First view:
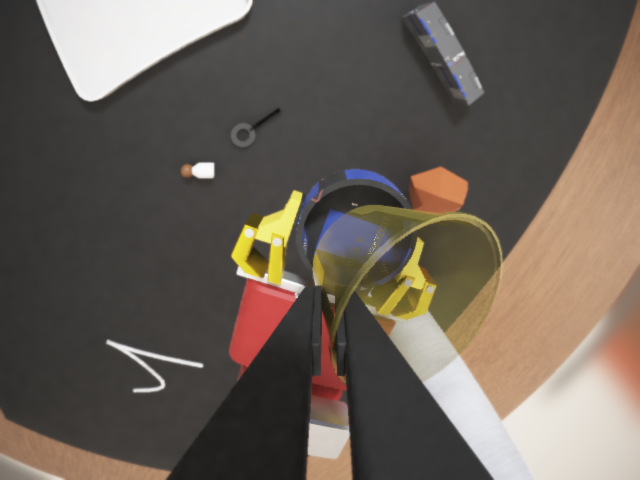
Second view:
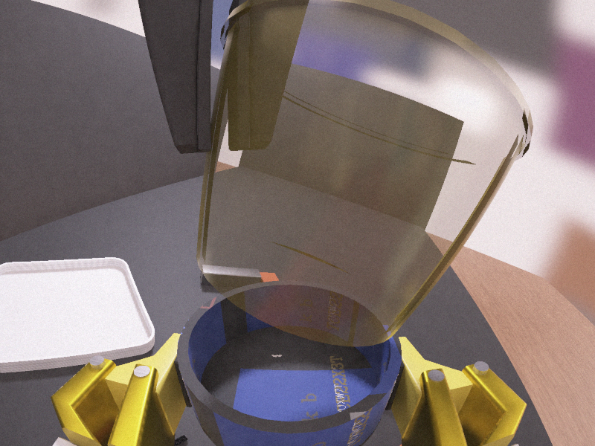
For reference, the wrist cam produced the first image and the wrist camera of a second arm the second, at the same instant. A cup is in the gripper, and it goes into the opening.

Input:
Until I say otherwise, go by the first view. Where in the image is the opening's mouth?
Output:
(357, 238)
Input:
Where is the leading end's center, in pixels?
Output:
(365, 259)
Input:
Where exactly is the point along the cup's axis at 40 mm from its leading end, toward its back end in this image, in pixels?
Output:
(418, 306)
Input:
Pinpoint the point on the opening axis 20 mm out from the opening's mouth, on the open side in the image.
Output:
(362, 257)
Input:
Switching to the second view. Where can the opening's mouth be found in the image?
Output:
(289, 336)
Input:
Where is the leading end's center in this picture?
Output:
(300, 281)
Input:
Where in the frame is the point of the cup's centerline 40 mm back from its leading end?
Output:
(362, 122)
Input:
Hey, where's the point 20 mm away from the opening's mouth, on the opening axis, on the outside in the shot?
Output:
(290, 273)
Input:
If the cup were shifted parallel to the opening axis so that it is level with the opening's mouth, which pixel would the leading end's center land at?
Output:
(298, 338)
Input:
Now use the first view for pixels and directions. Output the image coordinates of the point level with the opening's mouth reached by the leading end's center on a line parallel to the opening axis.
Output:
(361, 241)
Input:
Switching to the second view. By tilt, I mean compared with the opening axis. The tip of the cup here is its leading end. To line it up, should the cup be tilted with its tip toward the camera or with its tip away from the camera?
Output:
Tilt it 9° with its tip away from the camera.
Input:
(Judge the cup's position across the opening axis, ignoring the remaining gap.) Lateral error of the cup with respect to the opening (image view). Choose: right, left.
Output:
Right
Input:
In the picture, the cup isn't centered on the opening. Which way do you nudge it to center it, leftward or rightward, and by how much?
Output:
Leftward, 2.4 mm
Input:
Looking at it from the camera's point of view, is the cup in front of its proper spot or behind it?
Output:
front
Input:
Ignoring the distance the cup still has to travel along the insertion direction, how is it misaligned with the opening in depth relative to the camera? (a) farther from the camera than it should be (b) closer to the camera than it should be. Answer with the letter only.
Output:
b
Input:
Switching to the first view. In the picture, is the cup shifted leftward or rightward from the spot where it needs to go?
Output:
It's shifted rightward.
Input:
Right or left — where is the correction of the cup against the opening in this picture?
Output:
Left
